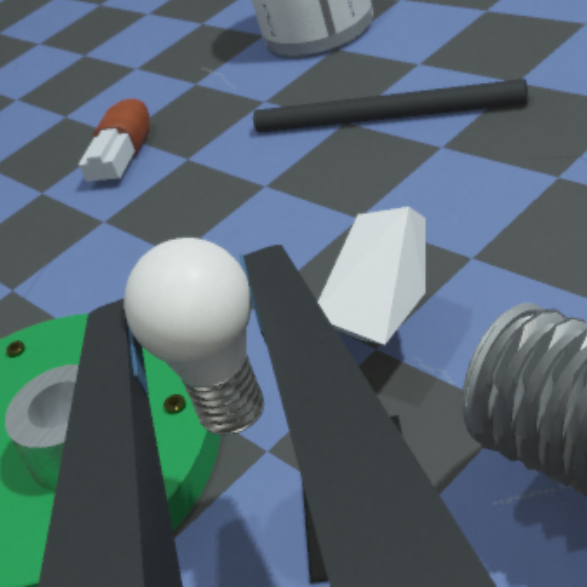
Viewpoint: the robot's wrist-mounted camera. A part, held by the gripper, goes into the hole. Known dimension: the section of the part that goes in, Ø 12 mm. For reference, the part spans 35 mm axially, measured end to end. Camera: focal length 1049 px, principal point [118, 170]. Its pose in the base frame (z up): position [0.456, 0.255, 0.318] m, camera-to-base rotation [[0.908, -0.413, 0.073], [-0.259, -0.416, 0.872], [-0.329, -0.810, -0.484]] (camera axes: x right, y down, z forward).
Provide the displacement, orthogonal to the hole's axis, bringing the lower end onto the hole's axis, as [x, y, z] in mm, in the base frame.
[-29.2, 34.7, 0.0]
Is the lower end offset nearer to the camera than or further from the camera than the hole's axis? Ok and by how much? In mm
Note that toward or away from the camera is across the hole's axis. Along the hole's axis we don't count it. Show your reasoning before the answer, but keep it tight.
Lower end at [232, 410], hole at [56, 404]
Gap along the axis ≈ 10.8 mm
Pushed straight in, it lands at [249, 453]
Its miss has a component of 126.9 px nearer to the camera
Scale that way ≈ 3.64 px/mm
Offset = 126.9 / 3.64 = 34.9 mm
Answer: nearer, 34.9 mm
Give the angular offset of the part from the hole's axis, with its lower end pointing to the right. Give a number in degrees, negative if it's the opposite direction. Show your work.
Lower end at [232, 410]
30 mm back along its center line: [177, 277]
If it were straight, that would be at [179, 277]
The difference has a component of 1.5 px to the left
At about 6.33 px/mm, that's 1.5 / 6.33 = 0.2 mm
Its rear end leans asin(0.2 / 30) = 0° that way
Answer: 0
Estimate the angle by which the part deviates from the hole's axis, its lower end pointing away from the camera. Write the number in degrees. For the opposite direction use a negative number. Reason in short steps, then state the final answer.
If it were straight, the part would be seen about 47° from end-on
It's seen about 47° from end-on
Its rear end leans 47 - 47 = 0°
Answer: 0
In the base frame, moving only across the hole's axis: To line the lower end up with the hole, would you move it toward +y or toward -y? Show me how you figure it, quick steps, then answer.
Move to the right ≈ -29.0 mm, along [1.00, 0.00, 0.00]
Move further from the camera ≈ 34.9 mm, along [0.00, 1.00, 0.00]
y: -29.0 × 0.0 + 34.9 × 1.0 = 34.9 mm
Answer: +y
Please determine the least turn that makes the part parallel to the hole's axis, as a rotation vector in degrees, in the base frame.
[0, 0, 0]
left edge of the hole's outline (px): [28, 417]
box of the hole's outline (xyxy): [27, 381, 86, 428]
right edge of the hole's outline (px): [85, 390]
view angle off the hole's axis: 51°
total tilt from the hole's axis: 0°
